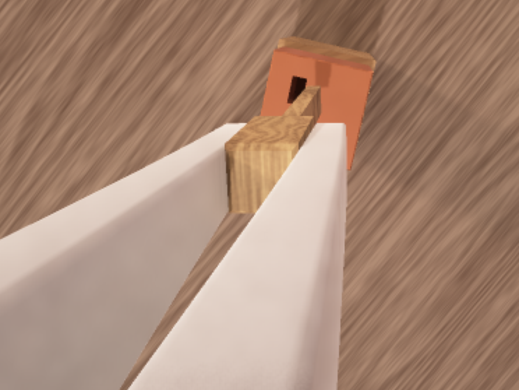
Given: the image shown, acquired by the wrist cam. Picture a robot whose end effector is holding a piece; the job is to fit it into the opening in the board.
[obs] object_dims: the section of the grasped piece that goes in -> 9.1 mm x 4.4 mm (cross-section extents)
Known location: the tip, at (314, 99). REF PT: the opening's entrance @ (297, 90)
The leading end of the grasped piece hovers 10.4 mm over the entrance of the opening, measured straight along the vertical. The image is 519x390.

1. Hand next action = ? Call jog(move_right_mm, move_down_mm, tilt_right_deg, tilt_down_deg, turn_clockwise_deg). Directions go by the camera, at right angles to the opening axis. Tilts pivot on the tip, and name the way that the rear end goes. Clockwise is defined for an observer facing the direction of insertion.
jog(-6.8, -1.3, 4, -2, 13)
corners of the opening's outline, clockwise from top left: (292, 75), (307, 78), (301, 106), (286, 102)
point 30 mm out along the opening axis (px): (286, 106)
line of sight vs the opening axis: 10°
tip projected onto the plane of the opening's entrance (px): (316, 94)
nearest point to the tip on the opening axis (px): (293, 95)
